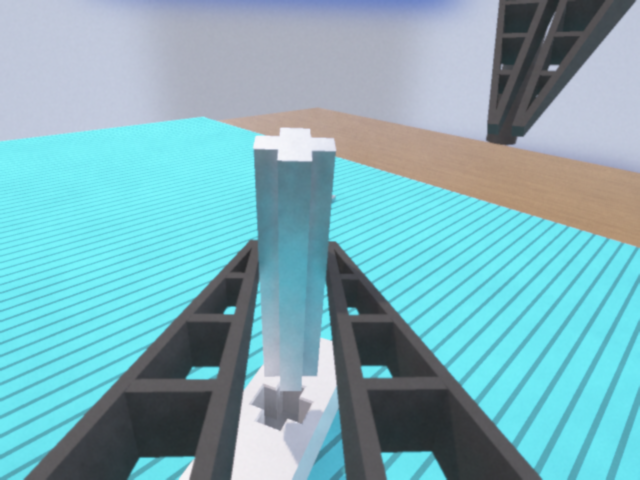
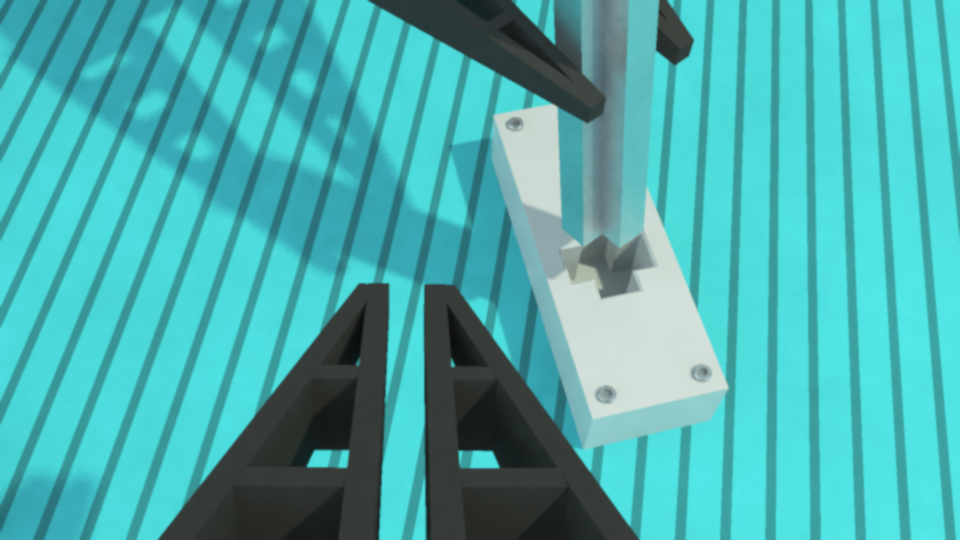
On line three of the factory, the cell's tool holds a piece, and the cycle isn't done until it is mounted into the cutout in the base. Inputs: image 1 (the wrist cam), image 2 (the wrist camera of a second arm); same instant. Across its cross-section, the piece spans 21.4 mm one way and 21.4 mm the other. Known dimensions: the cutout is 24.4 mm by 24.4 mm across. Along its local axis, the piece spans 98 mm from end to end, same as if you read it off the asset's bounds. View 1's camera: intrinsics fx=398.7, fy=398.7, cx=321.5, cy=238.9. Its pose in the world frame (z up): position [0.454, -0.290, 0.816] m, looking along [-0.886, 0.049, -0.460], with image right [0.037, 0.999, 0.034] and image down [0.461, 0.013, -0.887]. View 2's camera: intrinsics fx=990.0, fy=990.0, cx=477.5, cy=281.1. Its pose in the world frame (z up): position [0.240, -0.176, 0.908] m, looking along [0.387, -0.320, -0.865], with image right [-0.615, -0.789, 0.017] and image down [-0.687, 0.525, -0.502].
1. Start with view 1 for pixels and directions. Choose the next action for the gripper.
Tilt the piece's upper end 9° away from the viewer, pivoting on its lower end. Turn it 25° clockwise, as seen from its upper end. Move the piece 4.1 mm to the left and 1.6 mm away from the viewer. Then push it straight in.
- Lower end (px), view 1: [291, 367]
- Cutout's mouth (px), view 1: [281, 403]
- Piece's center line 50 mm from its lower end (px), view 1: [292, 276]
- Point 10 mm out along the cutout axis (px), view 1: [281, 386]
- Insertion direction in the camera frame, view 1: [-0.03, 0.89, 0.46]
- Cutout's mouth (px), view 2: [607, 256]
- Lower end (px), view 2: [603, 216]
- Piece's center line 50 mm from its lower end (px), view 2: [605, 70]
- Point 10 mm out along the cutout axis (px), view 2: [612, 237]
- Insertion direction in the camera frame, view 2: [-0.02, 0.50, 0.86]
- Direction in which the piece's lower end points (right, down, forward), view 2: [0.09, 0.59, 0.80]
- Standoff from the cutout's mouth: 22.5 mm
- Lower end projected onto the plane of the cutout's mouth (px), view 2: [593, 260]
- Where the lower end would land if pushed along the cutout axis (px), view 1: [291, 405]
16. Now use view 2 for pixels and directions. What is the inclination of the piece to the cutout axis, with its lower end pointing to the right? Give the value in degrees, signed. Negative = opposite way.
8
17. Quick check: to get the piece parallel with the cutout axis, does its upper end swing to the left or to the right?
Right
